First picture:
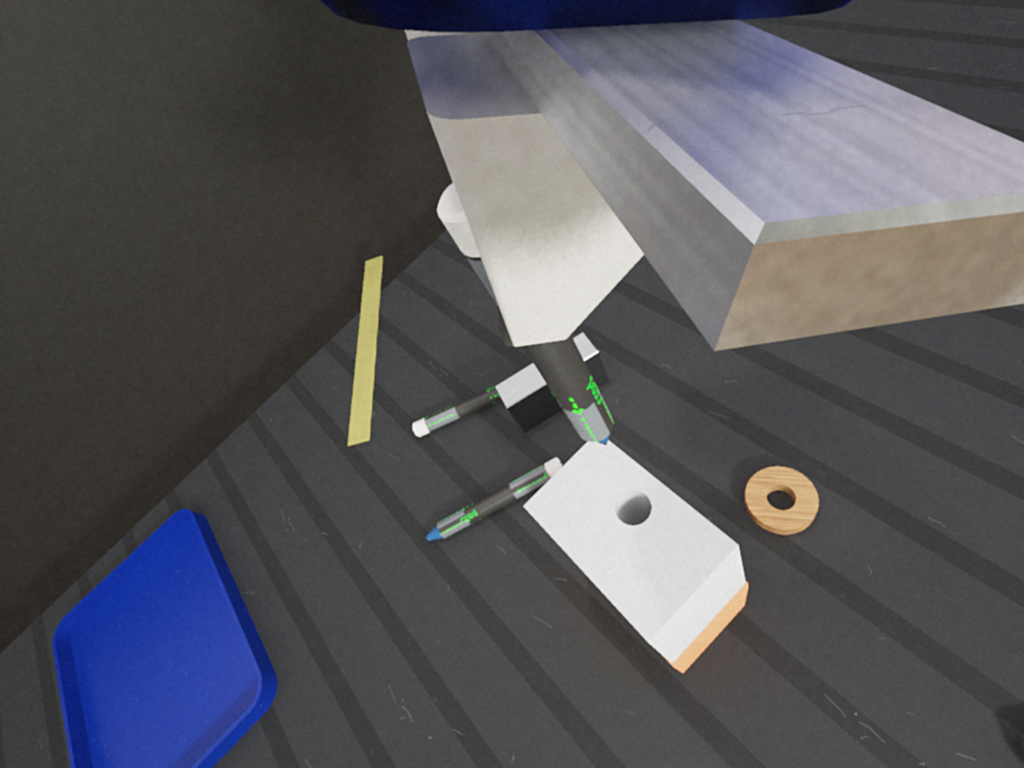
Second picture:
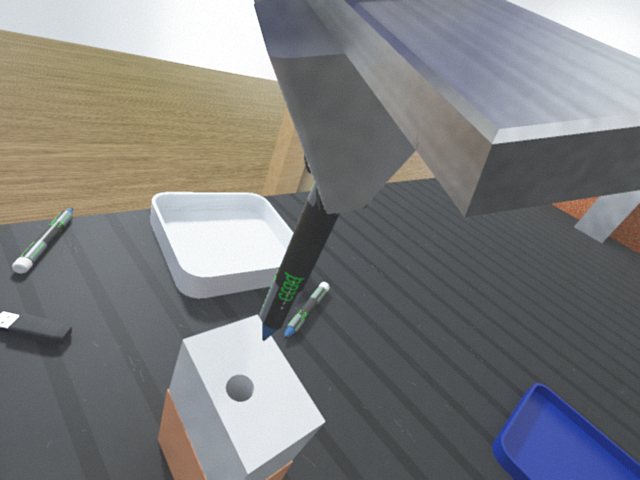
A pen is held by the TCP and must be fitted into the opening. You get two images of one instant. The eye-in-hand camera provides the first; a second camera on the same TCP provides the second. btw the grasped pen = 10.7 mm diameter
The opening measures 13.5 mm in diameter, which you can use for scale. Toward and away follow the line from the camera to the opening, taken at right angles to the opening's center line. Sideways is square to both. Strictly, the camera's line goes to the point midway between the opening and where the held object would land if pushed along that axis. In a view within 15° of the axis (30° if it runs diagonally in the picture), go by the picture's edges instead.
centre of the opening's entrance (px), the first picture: (633, 507)
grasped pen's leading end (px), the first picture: (605, 443)
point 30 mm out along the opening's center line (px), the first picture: (613, 474)
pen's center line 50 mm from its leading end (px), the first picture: (556, 356)
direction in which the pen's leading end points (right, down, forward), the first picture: [0.37, 0.50, 0.78]
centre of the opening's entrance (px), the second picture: (240, 387)
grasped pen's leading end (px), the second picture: (263, 340)
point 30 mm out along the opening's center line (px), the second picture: (258, 352)
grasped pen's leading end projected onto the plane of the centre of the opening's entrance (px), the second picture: (236, 395)
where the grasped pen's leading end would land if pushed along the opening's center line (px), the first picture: (635, 497)
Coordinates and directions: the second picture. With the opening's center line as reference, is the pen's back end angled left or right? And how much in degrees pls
left, 2°
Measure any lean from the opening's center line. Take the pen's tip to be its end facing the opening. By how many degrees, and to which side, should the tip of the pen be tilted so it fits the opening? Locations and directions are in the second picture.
2° to the left
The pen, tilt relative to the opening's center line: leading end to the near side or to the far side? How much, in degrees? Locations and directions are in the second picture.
near side, 3°
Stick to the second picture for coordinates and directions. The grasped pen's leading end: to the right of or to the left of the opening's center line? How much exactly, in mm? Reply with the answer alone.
left, 0.2 mm
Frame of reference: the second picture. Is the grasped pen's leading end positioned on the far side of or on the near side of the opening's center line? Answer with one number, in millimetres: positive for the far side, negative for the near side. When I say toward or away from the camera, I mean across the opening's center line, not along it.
-4.0
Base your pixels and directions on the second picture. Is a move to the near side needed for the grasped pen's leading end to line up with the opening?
no
